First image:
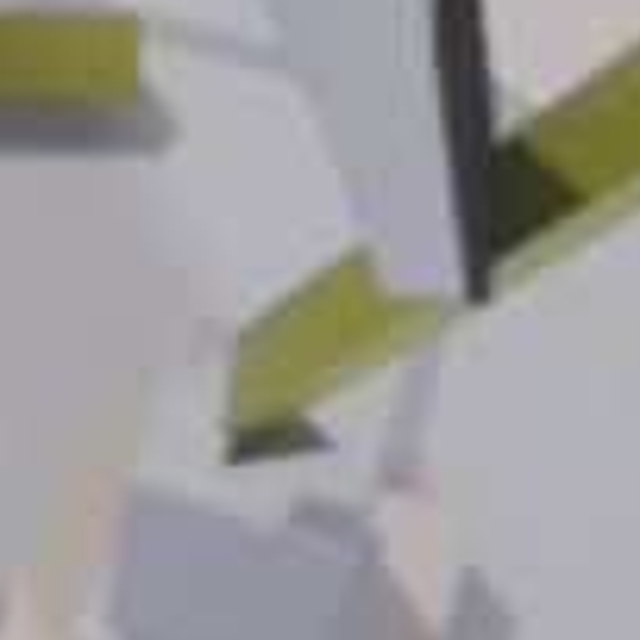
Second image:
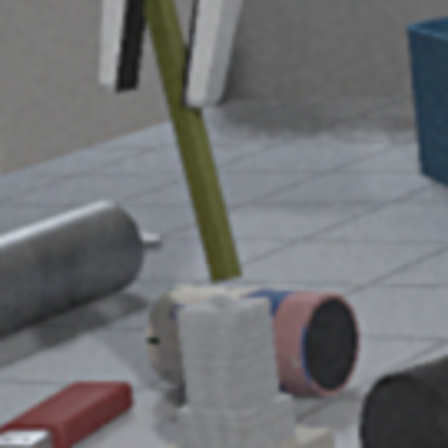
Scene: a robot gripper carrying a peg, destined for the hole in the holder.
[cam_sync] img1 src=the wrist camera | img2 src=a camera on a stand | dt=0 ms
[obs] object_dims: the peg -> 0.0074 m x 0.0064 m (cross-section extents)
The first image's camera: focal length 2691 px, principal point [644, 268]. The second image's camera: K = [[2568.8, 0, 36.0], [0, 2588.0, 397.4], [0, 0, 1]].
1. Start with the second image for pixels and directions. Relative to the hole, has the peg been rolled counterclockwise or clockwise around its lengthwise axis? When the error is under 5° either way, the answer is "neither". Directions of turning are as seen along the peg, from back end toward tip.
counterclockwise
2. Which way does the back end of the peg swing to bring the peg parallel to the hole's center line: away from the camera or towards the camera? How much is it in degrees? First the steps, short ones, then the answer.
If it were straight, the peg would be seen about 79° from end-on
It's seen about 98° from end-on
Its back end leans 98 - 79 = 19° away from the camera, so its tip points towards the camera
Answer: towards, 19°
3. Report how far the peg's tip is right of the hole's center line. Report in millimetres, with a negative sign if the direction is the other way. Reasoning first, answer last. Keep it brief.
Tip at [227, 279], hole at [223, 303]
Gap along the axis ≈ 5.5 mm
Pushed straight in, it lands at [230, 303]
Its miss has a component of 7.5 px right
Scale that way ≈ 4.4 px/mm
Offset = 7.5 / 4.4 = 1.7 mm
Answer: 1.7
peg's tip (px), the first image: [256, 392]
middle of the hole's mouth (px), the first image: [273, 426]
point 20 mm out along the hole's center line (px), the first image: [307, 273]
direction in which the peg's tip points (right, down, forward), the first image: [-0.45, 0.26, 0.85]
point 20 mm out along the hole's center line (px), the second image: [213, 217]
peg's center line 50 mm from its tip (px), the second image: [175, 68]
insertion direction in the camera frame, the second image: [0.13, 0.96, 0.23]
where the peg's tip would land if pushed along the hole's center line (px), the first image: [248, 431]
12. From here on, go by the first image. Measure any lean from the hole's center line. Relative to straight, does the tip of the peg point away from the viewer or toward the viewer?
away
